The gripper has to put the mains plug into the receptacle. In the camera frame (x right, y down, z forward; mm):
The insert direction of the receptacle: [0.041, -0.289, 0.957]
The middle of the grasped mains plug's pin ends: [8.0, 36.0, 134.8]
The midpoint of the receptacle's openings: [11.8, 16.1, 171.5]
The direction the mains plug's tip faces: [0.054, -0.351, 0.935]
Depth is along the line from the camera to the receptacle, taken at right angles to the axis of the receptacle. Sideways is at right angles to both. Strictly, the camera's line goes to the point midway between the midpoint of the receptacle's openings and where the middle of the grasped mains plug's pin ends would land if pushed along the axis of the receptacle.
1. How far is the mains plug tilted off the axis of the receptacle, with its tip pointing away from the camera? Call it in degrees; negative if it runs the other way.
-4
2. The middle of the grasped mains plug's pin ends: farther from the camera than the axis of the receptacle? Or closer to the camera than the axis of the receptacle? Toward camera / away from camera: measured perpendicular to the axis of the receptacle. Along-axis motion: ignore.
farther
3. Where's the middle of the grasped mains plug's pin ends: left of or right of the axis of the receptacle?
left
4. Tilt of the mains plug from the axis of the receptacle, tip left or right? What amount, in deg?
1° right
